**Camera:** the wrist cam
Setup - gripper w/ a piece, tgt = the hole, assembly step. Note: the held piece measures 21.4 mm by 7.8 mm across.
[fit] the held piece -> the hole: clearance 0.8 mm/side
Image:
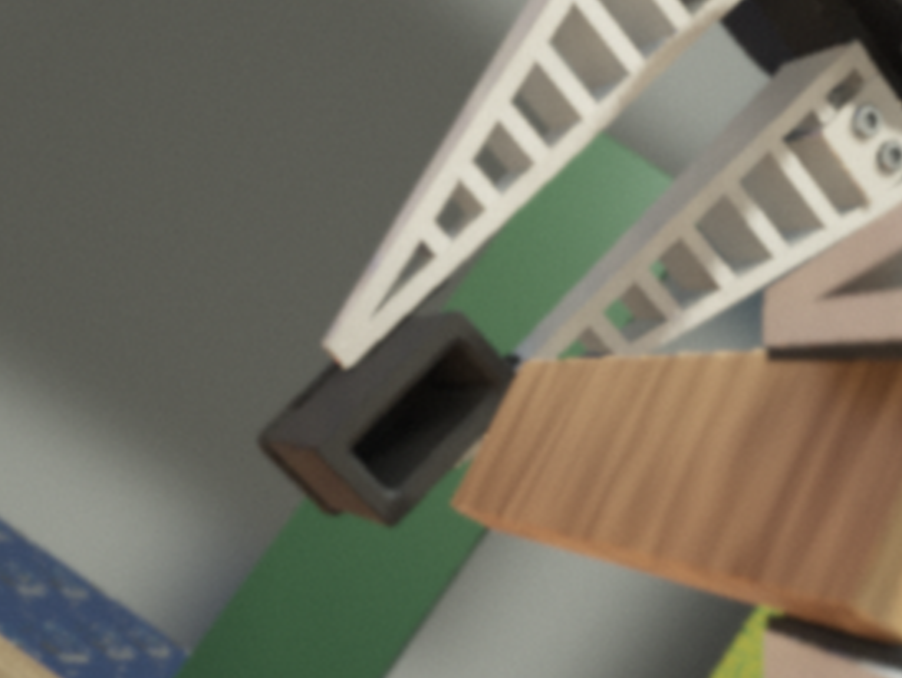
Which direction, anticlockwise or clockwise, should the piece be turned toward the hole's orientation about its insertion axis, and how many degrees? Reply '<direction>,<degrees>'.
clockwise,17
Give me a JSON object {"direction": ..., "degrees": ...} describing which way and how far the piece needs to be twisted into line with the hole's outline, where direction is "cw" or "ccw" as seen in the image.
{"direction": "cw", "degrees": 17}
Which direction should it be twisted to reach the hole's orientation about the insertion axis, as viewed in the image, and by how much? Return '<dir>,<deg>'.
clockwise,17
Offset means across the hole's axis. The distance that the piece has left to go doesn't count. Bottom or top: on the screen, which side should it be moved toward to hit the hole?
top
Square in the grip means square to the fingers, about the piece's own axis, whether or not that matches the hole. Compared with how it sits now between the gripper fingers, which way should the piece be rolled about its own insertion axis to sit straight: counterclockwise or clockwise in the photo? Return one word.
counterclockwise
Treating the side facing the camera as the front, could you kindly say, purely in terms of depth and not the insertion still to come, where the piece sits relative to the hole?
Behind it
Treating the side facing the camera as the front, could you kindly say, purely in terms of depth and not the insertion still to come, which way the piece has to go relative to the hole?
Toward the front
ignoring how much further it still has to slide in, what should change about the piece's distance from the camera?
make it closer
